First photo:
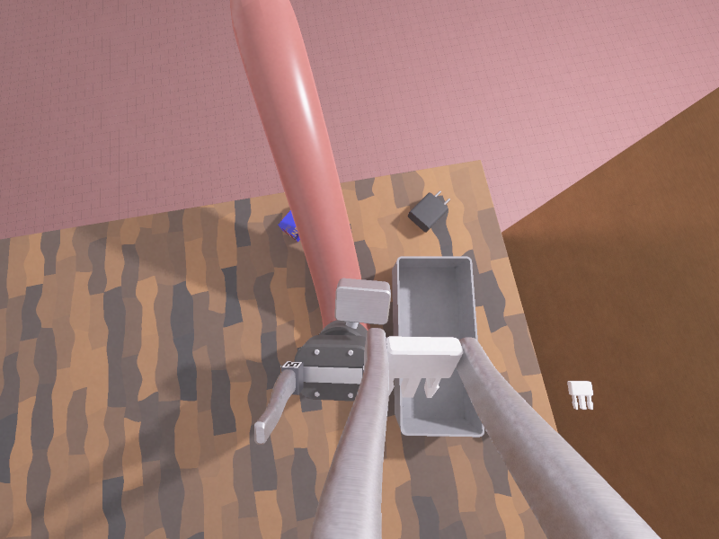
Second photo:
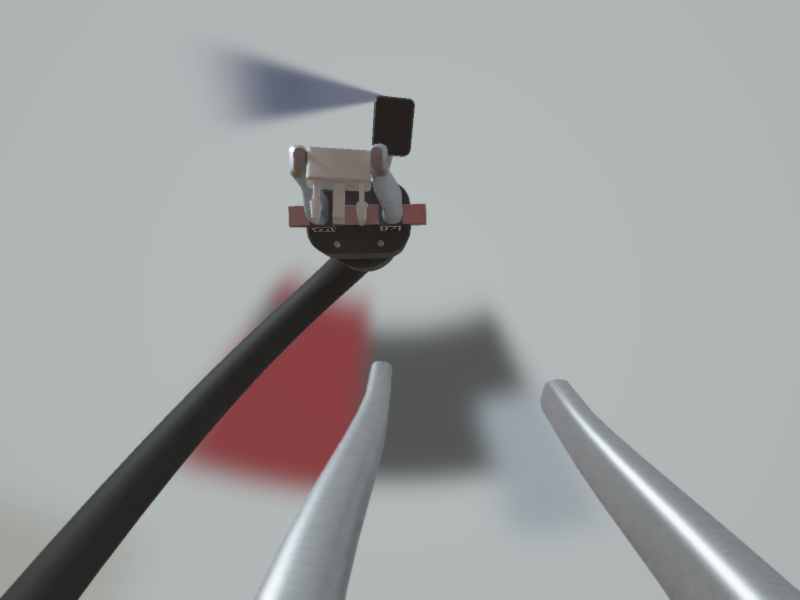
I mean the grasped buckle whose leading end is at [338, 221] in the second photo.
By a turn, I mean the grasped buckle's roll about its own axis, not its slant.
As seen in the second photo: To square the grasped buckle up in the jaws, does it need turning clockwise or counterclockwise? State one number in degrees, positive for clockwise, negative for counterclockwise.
-6
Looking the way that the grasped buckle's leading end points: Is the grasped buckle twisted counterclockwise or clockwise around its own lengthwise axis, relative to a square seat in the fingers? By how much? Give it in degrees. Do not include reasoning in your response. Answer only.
Counterclockwise, 6°
